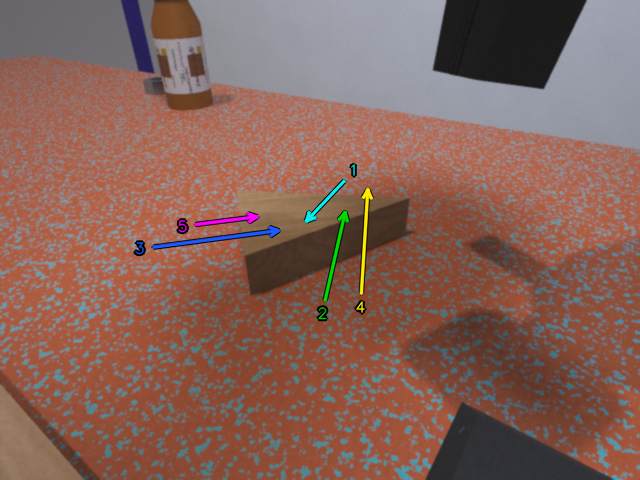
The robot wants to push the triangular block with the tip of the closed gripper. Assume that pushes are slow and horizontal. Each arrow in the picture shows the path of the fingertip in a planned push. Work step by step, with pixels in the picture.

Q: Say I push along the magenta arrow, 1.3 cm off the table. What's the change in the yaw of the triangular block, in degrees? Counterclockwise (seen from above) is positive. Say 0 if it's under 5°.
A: Center of mass: [300, 230]
Path: [196, 224] to [256, 216]
Looking along the push, its line passes 1.0 cm left of the center of mass.
Pushing on the left turns it clockwise.
Answer: -13
